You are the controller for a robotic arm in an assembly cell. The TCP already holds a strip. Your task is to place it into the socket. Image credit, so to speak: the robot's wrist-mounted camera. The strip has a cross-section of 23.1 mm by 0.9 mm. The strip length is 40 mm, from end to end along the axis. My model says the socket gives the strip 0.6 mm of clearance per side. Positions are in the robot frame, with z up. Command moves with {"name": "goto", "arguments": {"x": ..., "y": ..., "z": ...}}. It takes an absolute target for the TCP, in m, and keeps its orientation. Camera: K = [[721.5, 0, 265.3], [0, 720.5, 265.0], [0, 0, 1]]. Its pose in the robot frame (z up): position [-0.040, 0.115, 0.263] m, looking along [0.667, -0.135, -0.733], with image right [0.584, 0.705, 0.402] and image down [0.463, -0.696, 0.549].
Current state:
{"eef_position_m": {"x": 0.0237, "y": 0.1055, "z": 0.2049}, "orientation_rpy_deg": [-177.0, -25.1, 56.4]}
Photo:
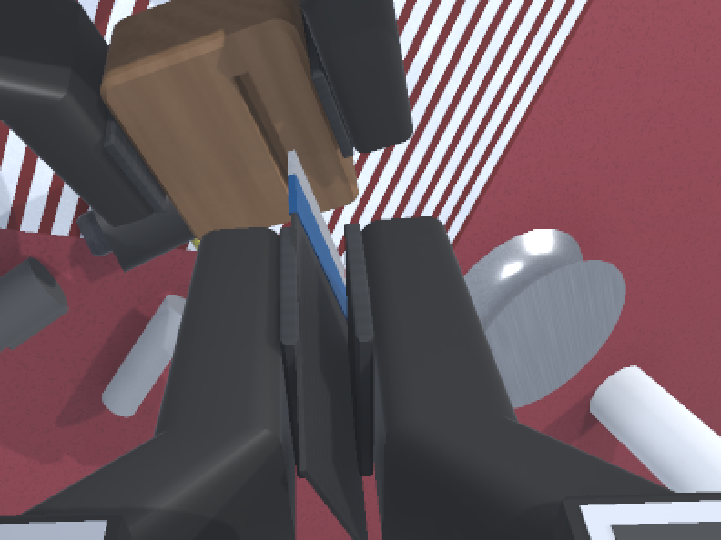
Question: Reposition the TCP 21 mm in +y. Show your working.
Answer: Now at {"x": 0.0237, "y": 0.1055, "z": 0.2049}
Move by {"x": 0.0000, "y": 0.0210, "z": 0.0000}
x: 0.0237 + 0.0000 = 0.0237
y: 0.1055 + 0.0210 = 0.1265
z: 0.2049 + 0.0000 = 0.2049
Answer: {"name": "goto", "arguments": {"x": 0.0237, "y": 0.1265, "z": 0.2049}}
